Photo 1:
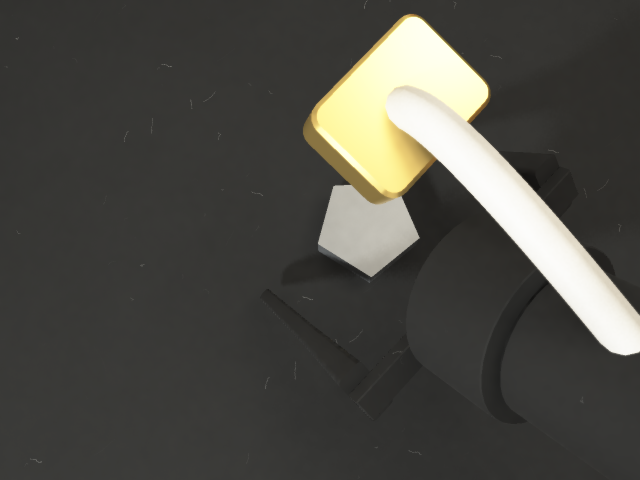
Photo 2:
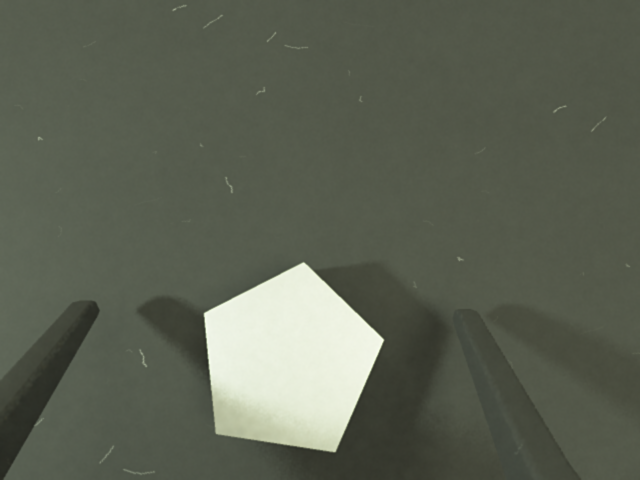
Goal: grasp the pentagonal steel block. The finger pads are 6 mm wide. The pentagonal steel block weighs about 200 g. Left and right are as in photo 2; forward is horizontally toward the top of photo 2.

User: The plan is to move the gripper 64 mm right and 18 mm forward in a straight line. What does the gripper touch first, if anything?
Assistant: The pentagonal steel block
